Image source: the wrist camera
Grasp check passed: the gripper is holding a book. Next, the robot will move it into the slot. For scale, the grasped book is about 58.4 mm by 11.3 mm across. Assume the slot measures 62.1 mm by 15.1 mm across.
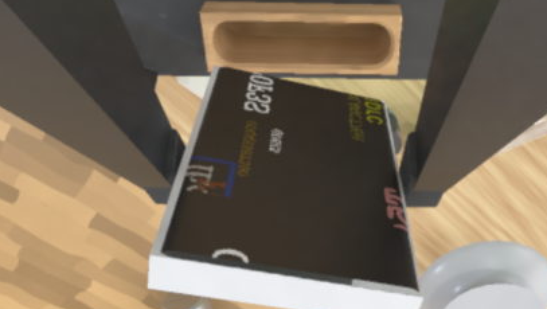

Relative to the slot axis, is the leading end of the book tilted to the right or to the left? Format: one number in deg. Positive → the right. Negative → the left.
-2
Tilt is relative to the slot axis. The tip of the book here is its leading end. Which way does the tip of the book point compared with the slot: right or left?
Left
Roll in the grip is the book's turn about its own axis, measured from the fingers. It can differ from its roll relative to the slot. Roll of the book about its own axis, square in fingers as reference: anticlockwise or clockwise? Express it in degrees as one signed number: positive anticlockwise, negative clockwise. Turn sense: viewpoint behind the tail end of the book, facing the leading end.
-13
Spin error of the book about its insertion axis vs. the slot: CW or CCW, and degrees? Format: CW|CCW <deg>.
CW 13
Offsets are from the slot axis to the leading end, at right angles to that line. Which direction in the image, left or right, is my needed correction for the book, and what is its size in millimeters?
Left, 2 mm
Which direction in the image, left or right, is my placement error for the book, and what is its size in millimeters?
Right, 2 mm
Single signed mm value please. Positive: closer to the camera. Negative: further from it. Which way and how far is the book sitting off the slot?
-10
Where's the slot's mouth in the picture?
(301, 44)
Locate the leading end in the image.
(300, 97)
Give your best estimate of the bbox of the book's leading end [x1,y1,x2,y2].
[214, 68, 383, 124]
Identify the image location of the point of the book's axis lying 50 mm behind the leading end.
(296, 182)
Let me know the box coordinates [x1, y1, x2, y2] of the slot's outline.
[212, 21, 390, 66]
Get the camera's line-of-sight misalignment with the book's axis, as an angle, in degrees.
26°
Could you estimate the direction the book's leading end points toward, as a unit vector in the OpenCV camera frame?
[-0.03, -0.63, 0.77]
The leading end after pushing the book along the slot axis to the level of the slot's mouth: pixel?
(303, 72)
